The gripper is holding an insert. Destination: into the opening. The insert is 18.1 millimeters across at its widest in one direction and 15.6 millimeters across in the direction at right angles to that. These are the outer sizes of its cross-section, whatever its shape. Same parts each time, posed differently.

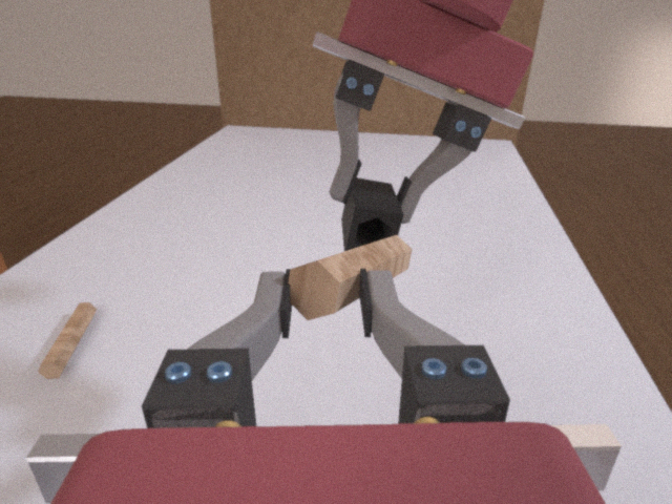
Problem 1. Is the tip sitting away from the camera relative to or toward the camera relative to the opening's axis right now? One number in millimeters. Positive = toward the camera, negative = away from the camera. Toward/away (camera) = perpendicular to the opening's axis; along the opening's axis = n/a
-5.0
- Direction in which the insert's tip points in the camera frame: [0.40, -0.12, 0.91]

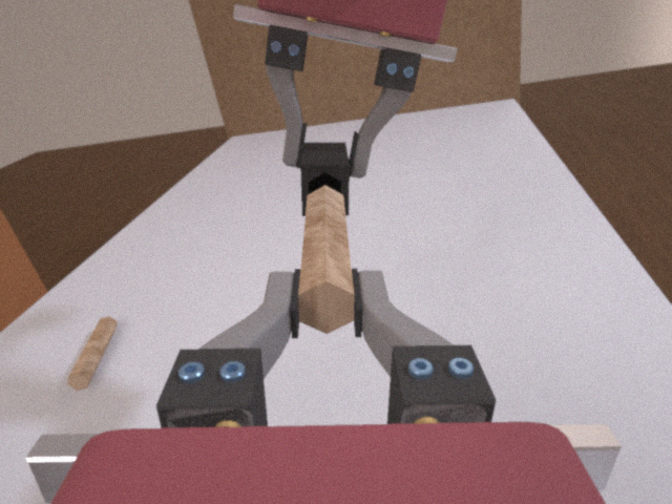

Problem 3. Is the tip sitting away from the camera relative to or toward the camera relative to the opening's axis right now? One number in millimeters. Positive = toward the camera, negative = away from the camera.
0.0
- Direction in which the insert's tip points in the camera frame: [-0.02, -0.45, 0.89]

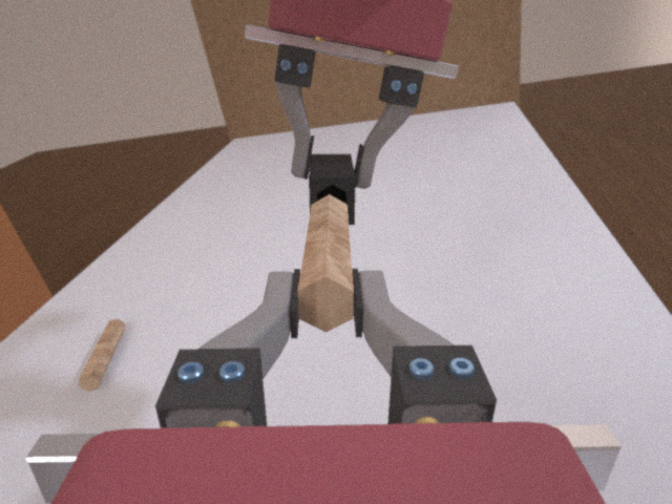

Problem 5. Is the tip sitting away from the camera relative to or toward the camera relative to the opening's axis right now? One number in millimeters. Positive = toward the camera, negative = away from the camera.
4.0
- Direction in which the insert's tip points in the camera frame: [0.00, -0.39, 0.92]

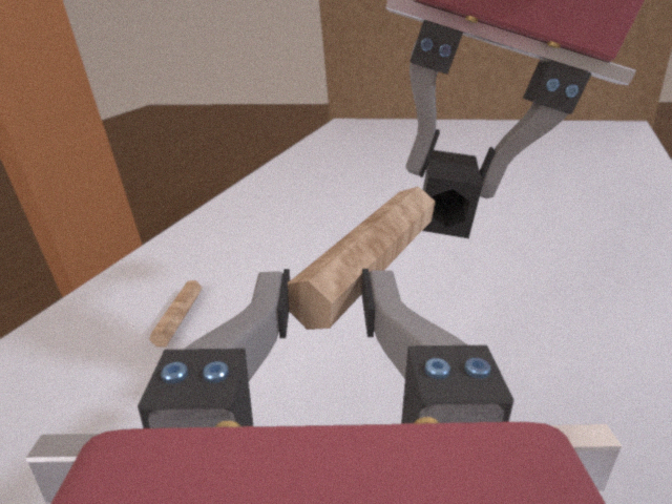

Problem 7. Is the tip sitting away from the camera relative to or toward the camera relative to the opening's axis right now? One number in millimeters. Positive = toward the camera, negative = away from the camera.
4.3
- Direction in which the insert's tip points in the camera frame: [0.51, -0.43, 0.74]

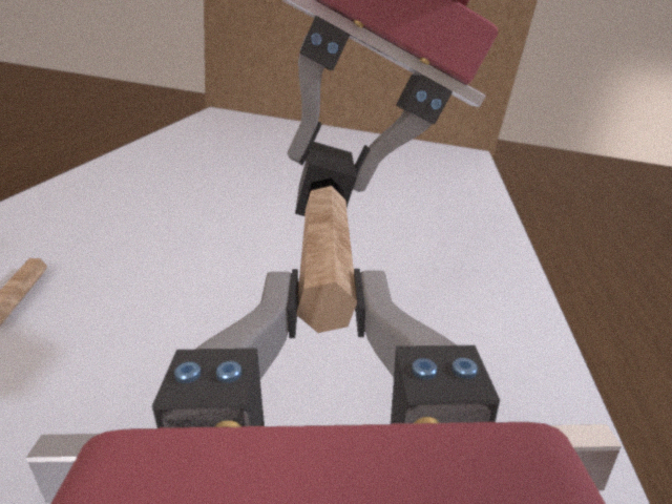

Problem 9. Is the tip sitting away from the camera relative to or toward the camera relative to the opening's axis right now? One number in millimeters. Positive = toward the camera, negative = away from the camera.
0.2
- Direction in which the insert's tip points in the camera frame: [-0.02, -0.45, 0.89]

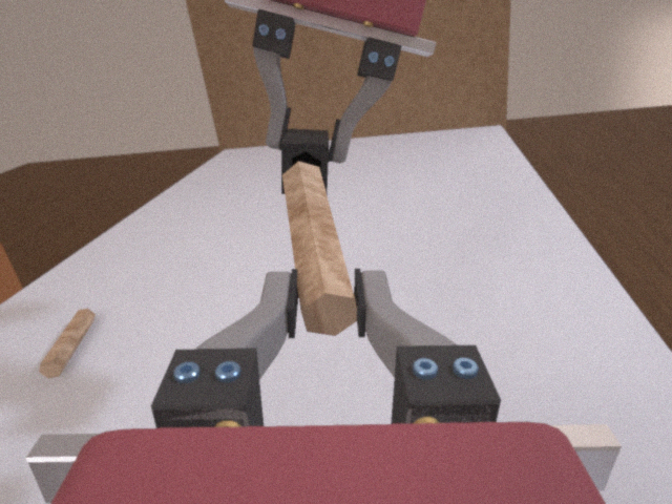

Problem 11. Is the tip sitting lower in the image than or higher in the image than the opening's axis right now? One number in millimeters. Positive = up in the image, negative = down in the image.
3.3
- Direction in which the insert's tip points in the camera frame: [-0.15, -0.60, 0.79]

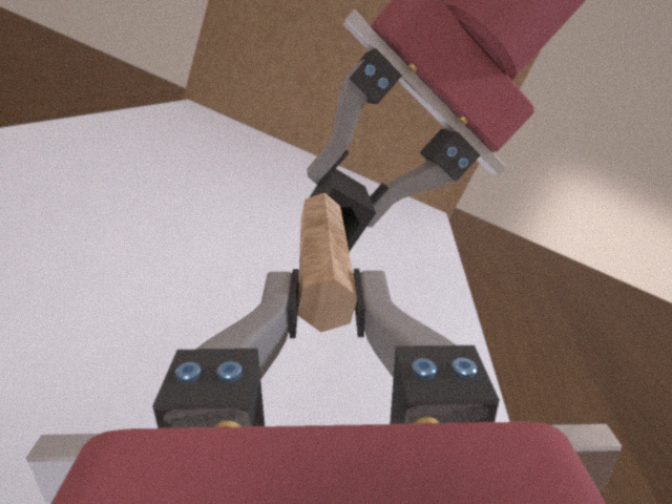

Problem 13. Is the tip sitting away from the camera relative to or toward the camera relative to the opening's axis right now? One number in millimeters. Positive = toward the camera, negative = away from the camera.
7.3
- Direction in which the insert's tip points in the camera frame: [-0.06, -0.41, 0.91]

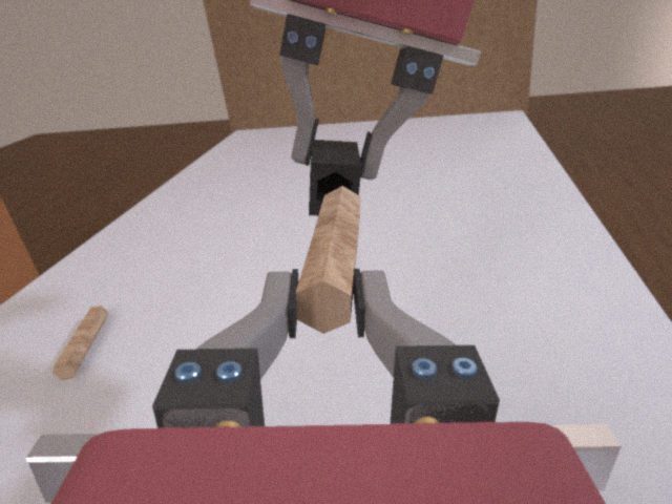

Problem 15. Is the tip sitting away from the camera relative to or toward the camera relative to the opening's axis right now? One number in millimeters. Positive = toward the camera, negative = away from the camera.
-3.6
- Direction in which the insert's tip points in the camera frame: [0.08, -0.45, 0.89]
